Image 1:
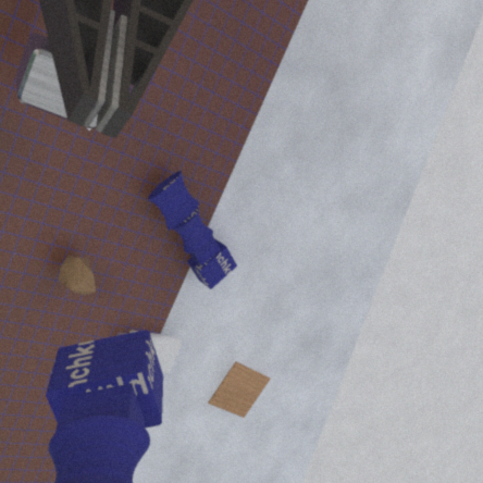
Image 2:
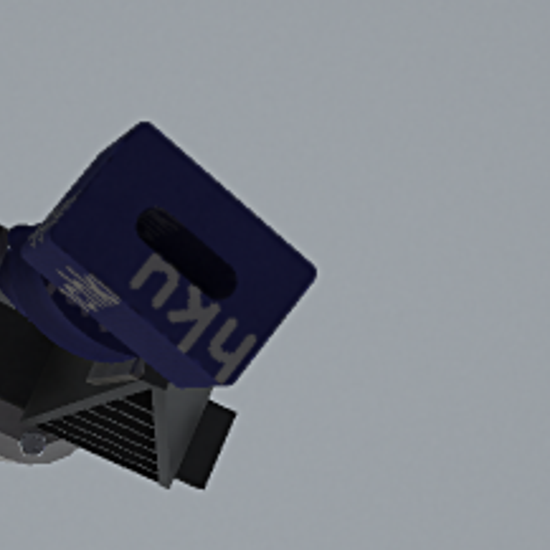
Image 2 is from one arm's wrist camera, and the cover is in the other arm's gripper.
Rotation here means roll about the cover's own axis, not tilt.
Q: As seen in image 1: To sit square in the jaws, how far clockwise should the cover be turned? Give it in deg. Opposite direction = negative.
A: 15

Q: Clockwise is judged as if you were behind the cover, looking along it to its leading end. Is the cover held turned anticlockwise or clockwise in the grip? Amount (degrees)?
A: Anticlockwise, 15°
